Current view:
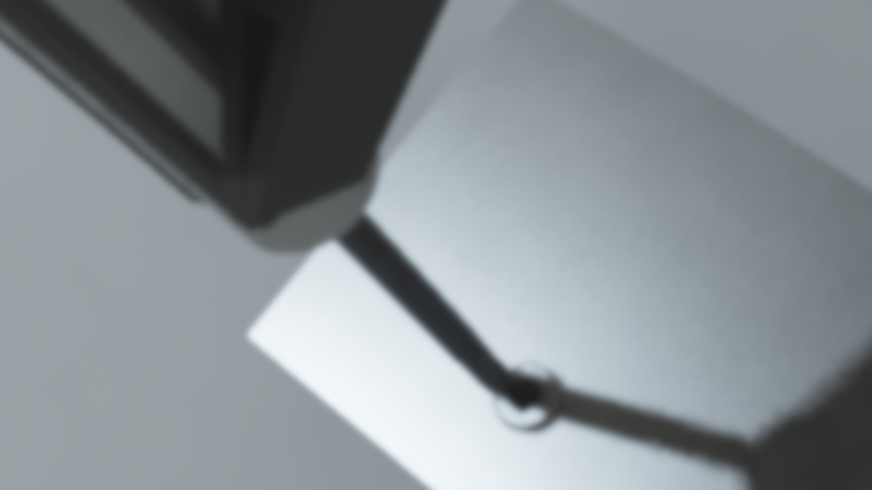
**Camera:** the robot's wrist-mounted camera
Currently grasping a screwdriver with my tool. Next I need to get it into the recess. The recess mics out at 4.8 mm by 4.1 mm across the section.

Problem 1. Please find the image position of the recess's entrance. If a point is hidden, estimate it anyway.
(525, 394)

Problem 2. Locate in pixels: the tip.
(495, 378)

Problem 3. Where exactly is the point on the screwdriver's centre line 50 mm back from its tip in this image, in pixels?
(318, 194)

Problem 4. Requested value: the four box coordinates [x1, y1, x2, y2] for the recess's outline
[506, 376, 543, 413]

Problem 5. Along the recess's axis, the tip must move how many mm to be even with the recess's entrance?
1.1 mm

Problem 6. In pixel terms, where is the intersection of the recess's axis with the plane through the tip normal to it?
(522, 391)

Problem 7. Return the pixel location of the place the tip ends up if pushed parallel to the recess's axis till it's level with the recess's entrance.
(498, 381)

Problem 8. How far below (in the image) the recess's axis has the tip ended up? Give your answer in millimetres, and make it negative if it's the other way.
-2.2

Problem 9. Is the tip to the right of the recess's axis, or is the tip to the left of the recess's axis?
left

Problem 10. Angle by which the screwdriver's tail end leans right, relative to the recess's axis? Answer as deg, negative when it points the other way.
1

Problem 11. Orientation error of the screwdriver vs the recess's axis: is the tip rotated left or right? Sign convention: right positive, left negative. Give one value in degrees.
-1

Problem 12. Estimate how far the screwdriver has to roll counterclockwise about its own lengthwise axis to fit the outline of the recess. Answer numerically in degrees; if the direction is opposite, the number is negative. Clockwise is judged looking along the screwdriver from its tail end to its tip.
0

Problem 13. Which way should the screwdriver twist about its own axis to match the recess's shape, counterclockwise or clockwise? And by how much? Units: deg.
0 deg
